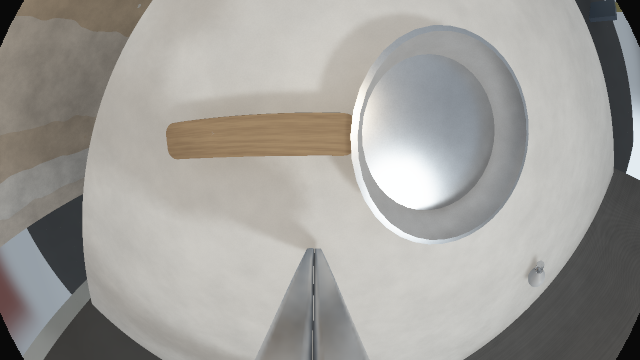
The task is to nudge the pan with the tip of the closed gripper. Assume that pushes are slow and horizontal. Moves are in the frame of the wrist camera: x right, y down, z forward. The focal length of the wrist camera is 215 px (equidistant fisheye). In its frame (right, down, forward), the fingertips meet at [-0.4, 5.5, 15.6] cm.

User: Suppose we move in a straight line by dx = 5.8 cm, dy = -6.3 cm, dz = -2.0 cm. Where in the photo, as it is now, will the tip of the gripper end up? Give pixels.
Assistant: [400, 167]

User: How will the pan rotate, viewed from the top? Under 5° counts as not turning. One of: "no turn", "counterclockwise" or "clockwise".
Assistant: no turn
